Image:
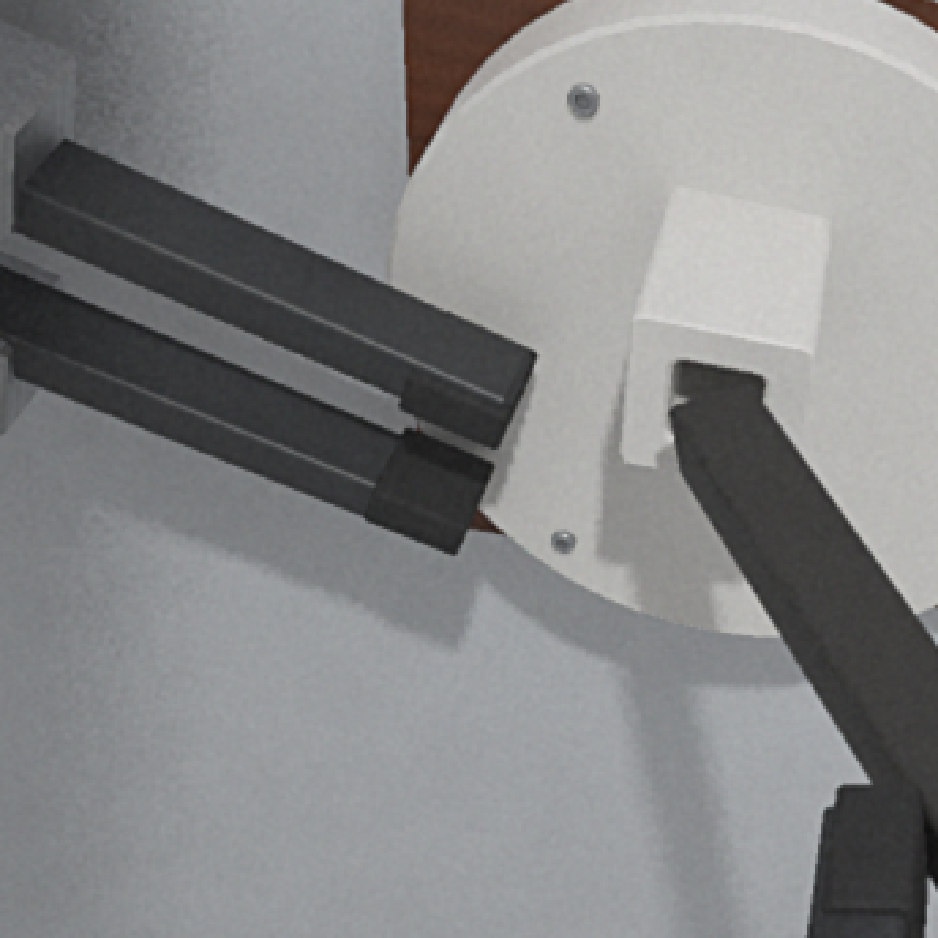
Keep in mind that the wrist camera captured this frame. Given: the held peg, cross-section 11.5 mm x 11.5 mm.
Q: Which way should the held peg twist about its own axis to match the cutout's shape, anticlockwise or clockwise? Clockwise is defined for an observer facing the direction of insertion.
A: Clockwise

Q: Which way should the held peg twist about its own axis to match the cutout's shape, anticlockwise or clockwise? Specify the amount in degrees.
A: Clockwise, 14°

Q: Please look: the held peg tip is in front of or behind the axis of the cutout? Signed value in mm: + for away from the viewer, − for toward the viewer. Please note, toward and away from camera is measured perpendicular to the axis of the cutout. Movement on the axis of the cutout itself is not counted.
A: -2.5

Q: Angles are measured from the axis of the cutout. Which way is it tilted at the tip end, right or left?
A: left

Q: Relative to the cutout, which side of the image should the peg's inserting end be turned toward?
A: Right

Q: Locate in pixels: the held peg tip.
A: (717, 431)

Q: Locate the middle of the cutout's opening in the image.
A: (715, 408)

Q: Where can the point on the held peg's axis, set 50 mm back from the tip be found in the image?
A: (878, 674)

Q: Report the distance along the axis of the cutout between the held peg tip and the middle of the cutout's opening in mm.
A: 8.6 mm

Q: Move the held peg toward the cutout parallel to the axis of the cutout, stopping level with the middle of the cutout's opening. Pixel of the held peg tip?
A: (724, 394)
